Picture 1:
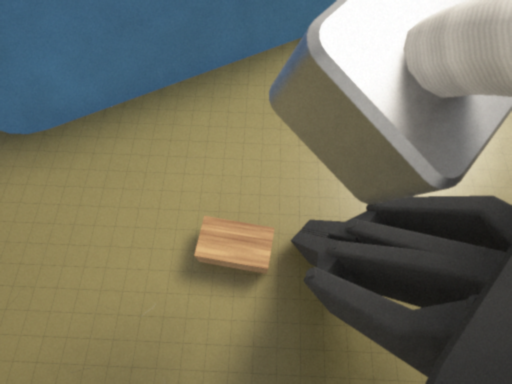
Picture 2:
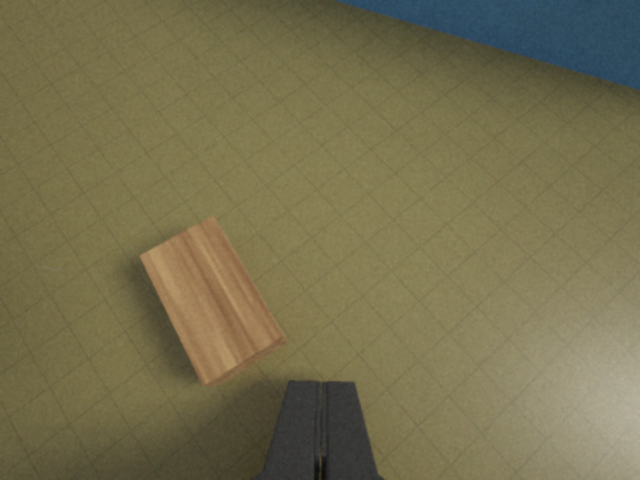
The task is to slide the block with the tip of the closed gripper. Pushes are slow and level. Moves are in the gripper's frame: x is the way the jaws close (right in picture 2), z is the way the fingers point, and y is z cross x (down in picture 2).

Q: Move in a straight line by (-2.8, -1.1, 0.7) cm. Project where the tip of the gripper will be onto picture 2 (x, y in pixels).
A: (211, 356)

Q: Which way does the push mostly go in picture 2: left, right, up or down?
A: left

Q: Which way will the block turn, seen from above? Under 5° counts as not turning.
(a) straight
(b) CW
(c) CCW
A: b
